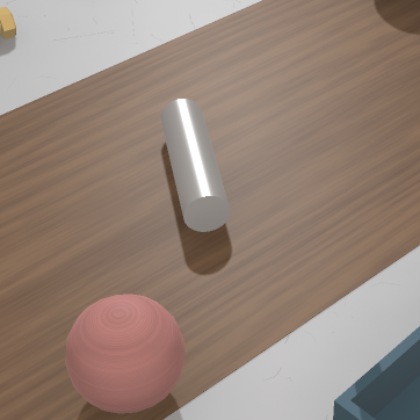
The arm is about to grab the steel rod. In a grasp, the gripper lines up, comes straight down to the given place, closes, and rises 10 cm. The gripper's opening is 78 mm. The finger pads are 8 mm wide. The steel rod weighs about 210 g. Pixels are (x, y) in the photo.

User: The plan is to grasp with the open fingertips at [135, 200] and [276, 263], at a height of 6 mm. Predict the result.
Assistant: A finger catches its edge, and pushes it aside.
